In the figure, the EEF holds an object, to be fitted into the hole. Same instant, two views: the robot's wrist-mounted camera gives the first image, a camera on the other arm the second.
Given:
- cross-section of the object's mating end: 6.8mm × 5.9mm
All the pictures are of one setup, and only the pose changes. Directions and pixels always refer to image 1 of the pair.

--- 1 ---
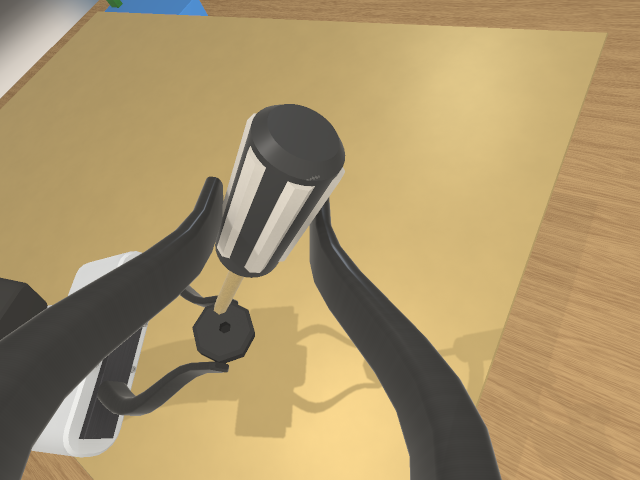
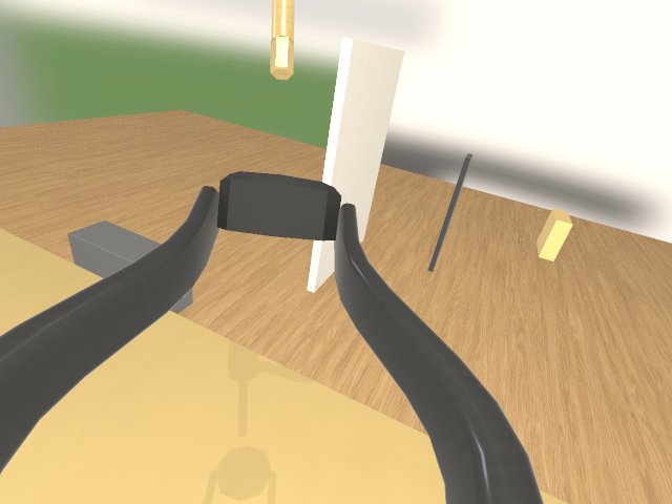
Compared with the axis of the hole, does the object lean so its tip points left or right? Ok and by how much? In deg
Left, 14°
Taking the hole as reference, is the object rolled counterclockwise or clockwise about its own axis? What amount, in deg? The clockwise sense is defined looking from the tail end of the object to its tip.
0°
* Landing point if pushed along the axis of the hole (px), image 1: [225, 322]
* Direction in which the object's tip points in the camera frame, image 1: [-0.39, 0.49, 0.78]

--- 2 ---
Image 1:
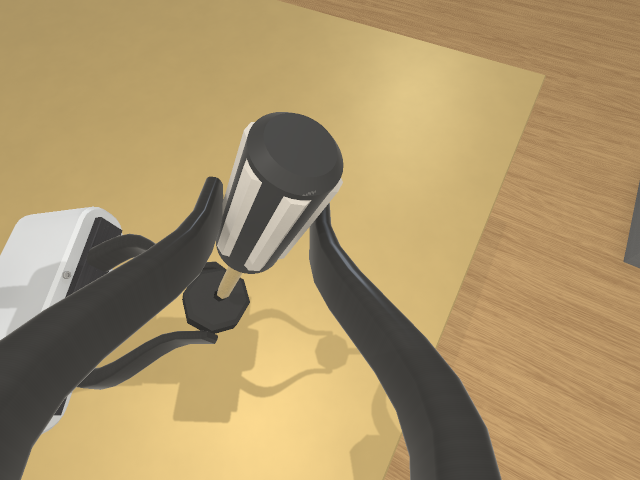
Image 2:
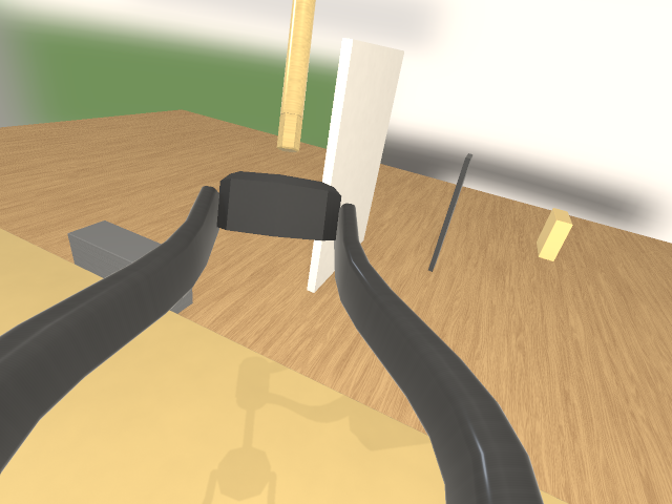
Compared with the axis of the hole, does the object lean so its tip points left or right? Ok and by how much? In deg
0°
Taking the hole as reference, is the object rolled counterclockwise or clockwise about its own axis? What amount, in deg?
0°
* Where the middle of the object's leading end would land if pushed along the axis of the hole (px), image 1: [220, 297]
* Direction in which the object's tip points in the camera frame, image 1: [-0.38, 0.40, 0.83]

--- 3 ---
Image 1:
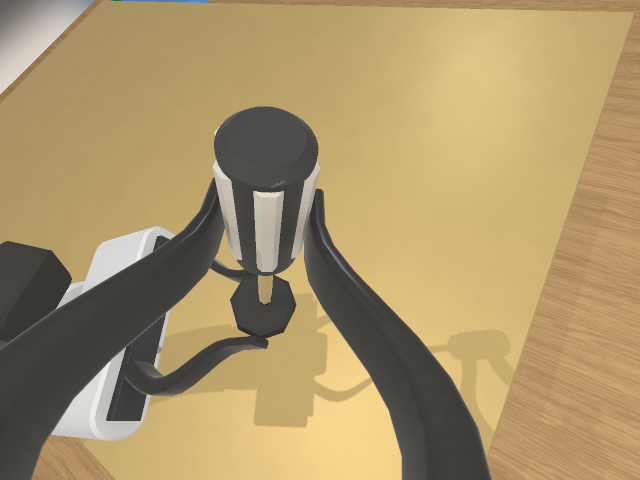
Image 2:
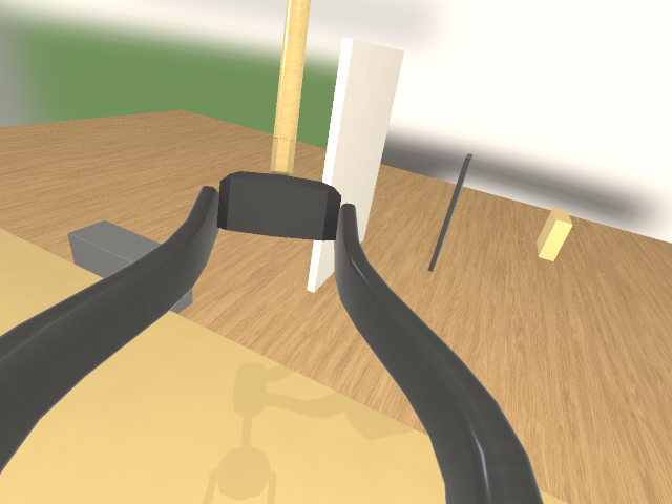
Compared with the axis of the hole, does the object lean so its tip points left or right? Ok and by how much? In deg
0°
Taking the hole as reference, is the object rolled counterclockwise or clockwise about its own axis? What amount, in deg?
0°
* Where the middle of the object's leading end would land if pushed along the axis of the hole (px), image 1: [265, 299]
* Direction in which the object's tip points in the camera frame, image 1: [-0.14, 0.44, 0.88]
